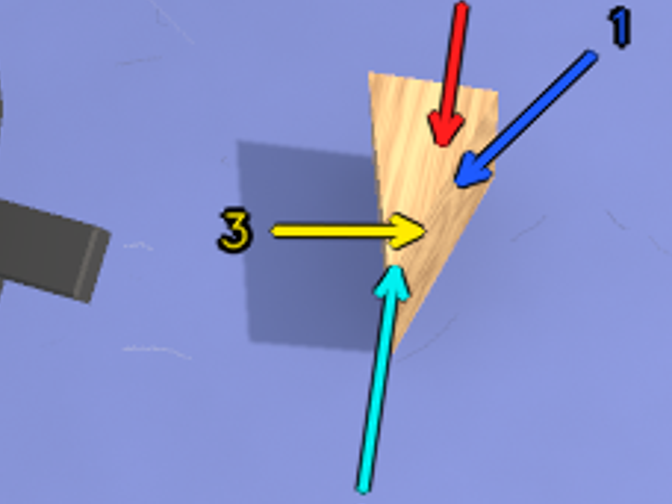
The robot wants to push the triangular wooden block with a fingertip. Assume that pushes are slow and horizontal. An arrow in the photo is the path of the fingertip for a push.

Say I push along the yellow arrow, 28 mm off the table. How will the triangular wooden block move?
It slides, and turns counterclockwise by about 30° (seen from above).

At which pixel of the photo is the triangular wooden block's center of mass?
(419, 186)

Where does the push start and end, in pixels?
From (276, 230) to (418, 231)
